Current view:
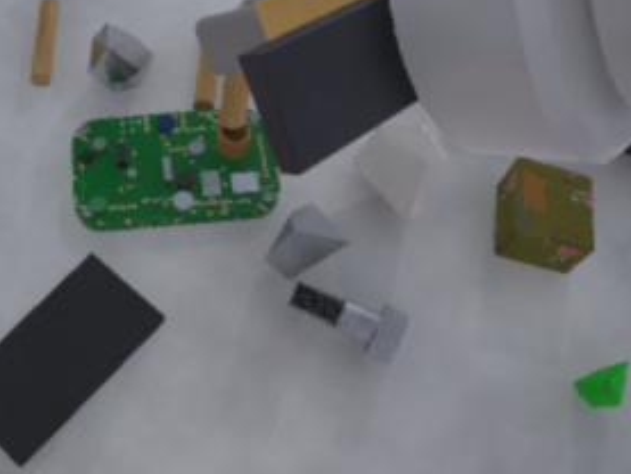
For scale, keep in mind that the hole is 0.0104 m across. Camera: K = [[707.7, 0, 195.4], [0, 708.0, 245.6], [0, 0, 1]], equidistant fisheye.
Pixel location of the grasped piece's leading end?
(231, 119)

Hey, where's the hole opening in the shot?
(234, 130)

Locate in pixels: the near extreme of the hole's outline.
(233, 141)

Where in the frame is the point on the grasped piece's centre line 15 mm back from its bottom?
(237, 87)

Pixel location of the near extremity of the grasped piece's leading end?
(230, 128)

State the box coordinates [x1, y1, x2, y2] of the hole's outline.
[220, 119, 247, 141]

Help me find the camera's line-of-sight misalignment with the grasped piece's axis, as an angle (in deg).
43.3

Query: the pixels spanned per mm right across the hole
2.6

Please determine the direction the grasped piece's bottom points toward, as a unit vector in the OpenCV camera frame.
[-0.07, 0.54, 0.84]

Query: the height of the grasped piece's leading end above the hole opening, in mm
28

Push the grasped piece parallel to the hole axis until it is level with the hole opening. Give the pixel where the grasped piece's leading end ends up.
(226, 162)

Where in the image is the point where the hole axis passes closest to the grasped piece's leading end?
(239, 85)

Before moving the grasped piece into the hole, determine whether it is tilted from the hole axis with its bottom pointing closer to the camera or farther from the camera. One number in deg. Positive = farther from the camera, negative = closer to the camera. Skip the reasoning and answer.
-7.9

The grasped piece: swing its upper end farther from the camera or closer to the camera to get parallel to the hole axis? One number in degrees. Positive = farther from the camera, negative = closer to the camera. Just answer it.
-7.9

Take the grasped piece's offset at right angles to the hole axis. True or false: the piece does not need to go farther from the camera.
False

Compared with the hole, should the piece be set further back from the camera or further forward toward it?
Further back

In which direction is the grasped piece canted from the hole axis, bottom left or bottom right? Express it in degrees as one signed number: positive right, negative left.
-2.0
